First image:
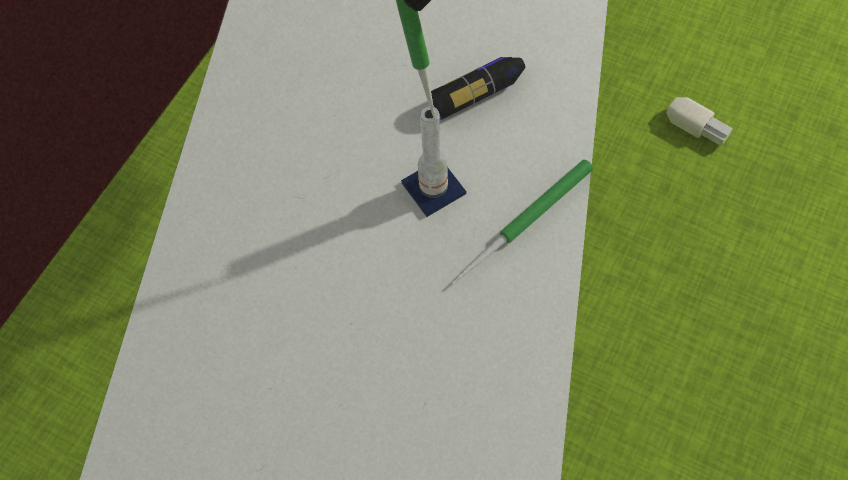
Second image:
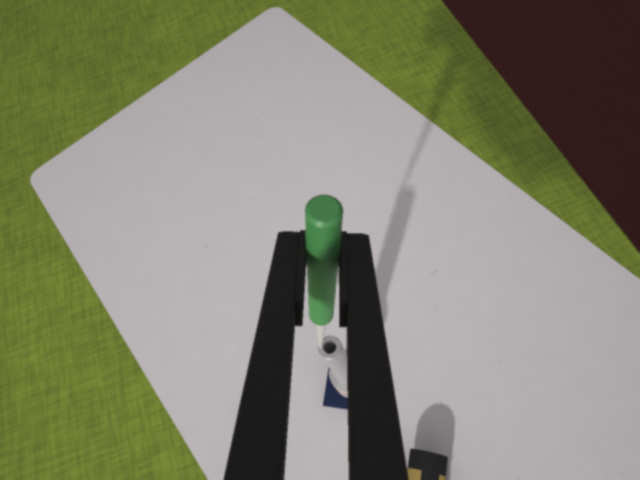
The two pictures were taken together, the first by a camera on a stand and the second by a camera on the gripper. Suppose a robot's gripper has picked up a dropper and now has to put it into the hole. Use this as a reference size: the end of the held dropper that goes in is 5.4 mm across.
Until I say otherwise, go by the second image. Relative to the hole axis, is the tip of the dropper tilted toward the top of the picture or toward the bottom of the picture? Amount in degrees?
Down, 1 degree

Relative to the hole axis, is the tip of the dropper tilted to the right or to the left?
Left

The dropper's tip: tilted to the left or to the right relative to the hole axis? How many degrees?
Left, 10 degrees

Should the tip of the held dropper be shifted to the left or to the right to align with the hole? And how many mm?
Right, 4.3 mm

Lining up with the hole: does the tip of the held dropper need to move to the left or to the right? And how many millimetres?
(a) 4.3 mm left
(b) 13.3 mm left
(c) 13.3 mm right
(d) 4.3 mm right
d
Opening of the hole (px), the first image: [429, 114]
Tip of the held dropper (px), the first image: [434, 118]
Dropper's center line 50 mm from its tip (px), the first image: [419, 56]
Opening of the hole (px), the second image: [329, 347]
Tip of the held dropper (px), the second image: [320, 347]
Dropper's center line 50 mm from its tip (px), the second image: [321, 308]
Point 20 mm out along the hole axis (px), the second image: [322, 334]
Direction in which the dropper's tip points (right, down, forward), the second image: [-0.01, 0.47, 0.88]
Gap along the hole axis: 0.2 mm
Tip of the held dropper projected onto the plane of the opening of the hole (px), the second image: [320, 347]
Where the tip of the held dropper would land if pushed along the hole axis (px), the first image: [434, 119]

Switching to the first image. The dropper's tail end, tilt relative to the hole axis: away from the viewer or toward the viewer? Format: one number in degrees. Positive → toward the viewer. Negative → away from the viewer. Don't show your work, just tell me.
-8

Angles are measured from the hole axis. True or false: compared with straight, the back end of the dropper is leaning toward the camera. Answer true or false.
false

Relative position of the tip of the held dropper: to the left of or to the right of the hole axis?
Right

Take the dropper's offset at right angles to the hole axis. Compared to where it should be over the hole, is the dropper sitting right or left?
right

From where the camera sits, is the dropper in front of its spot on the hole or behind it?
in front

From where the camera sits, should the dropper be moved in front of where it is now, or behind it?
behind
